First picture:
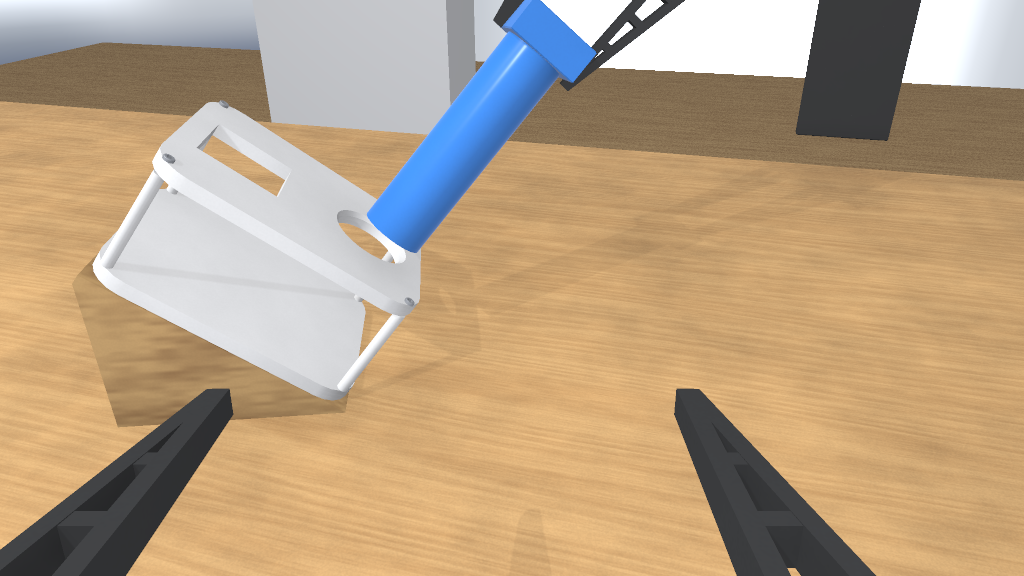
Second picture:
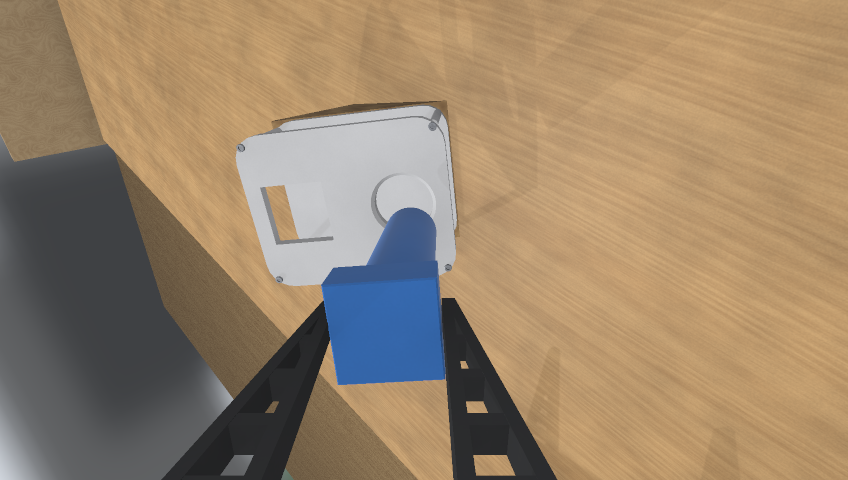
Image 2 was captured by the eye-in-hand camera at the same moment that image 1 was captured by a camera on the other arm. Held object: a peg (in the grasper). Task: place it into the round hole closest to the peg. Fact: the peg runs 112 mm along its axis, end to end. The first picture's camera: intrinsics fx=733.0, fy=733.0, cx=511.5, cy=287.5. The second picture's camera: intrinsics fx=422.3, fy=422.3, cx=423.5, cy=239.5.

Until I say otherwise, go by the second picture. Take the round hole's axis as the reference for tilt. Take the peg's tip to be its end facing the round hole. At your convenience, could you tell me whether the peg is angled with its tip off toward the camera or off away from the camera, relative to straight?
Away

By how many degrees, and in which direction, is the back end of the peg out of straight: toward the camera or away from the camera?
8°, toward the camera

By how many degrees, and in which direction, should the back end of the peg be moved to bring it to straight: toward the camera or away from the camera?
8°, away from the camera

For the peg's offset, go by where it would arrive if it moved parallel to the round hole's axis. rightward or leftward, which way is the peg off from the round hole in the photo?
rightward

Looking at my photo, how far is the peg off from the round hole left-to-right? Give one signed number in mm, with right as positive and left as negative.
+8.7 mm

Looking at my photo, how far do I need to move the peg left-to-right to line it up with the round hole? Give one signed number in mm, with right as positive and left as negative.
-8.7 mm

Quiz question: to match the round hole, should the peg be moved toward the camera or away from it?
Toward it
